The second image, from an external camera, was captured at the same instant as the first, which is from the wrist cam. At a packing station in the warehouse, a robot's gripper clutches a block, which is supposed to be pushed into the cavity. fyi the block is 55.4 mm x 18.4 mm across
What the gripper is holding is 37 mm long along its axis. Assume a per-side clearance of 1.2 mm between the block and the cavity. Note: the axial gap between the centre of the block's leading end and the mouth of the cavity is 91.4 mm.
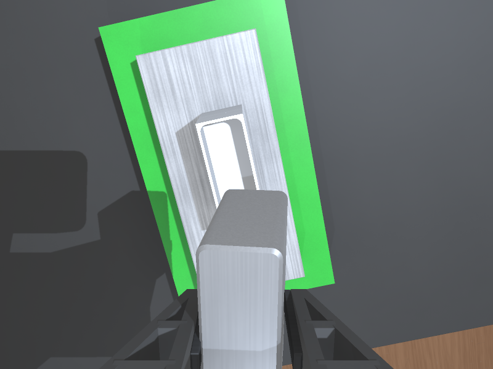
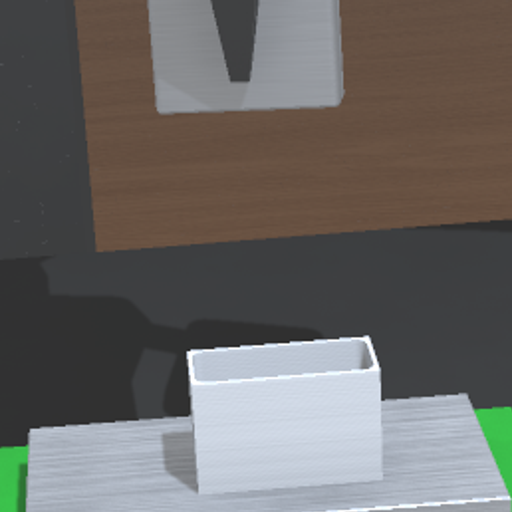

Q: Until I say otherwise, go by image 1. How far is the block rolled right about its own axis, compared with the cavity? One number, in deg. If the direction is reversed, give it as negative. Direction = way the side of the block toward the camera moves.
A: 12
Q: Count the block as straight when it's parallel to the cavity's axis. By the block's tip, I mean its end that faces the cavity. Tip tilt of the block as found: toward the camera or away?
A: As found, the tip is tilted 2° toward the camera.
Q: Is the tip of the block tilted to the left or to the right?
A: The tip is tilted to the right.
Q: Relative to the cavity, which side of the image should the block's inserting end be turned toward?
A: Left
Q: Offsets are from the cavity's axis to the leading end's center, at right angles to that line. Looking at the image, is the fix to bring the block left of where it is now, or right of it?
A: The fix is to bring it left.
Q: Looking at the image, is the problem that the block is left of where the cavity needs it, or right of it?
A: It's right of it.
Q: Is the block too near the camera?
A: No
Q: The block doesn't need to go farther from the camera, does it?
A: No, it doesn't.
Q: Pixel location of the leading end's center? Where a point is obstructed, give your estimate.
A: (255, 274)
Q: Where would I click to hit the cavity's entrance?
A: (232, 177)
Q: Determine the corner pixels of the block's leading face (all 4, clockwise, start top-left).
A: (226, 190), (285, 192), (280, 348), (229, 344)
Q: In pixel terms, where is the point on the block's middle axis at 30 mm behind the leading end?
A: (243, 338)
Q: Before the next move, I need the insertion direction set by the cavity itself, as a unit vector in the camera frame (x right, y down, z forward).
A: [-0.02, -0.29, 0.96]
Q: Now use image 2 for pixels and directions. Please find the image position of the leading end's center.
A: (250, 104)
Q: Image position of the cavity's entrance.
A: (281, 360)
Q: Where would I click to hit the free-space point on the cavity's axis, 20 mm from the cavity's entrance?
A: (279, 305)
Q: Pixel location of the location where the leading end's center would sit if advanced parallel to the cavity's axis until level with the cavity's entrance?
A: (264, 371)
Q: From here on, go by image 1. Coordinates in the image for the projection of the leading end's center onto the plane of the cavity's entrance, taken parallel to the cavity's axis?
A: (247, 186)
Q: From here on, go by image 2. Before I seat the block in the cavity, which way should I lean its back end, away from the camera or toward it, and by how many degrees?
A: Toward the camera, by 8 degrees.
